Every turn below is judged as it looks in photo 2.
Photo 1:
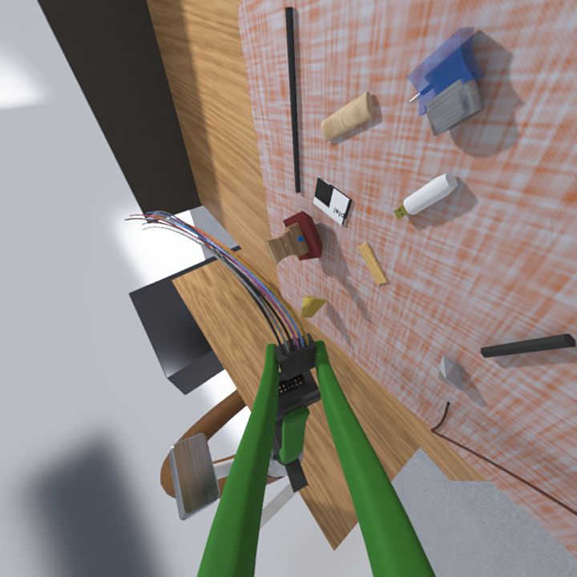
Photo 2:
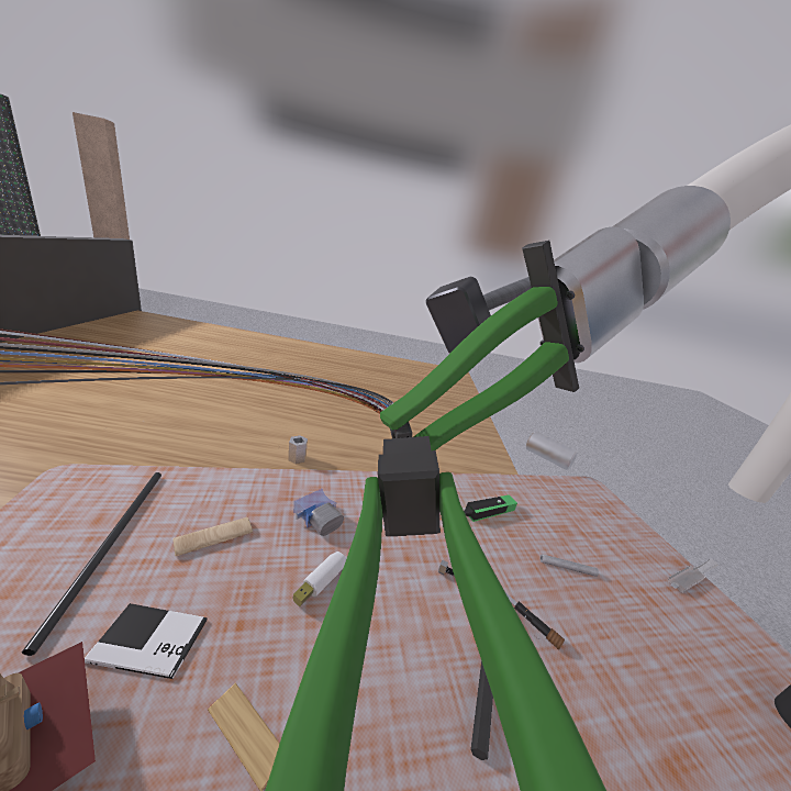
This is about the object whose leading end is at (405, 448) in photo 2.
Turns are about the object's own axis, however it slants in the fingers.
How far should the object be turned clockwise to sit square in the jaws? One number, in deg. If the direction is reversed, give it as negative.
-20
